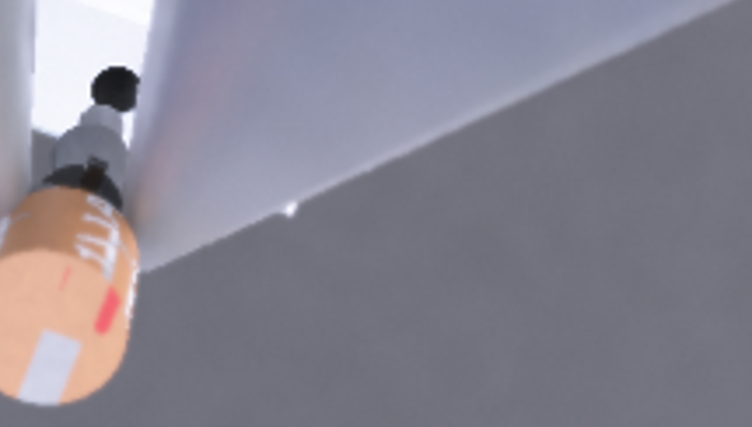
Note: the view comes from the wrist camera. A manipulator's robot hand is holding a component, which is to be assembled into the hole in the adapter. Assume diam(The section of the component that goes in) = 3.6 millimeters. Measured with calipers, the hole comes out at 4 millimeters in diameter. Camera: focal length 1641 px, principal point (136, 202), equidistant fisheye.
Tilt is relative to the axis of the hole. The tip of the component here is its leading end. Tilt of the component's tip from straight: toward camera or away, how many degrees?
Away, 9.5°

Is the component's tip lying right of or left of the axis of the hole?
left

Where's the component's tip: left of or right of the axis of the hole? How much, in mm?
left, 1.2 mm

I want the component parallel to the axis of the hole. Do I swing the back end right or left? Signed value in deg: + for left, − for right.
-3.6

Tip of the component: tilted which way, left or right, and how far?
3.6° to the right

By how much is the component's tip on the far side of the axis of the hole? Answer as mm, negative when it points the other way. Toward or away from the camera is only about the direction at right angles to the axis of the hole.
-0.4
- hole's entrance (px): (117, 90)
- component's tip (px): (100, 126)
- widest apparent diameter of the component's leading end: 47 px
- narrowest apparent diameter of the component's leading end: 45 px
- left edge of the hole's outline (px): (91, 89)
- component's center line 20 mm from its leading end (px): (76, 211)
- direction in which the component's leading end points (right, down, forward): [0.06, -0.32, 0.95]
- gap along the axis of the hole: 7.5 mm
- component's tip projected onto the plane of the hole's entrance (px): (102, 86)
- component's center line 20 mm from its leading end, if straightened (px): (95, 259)
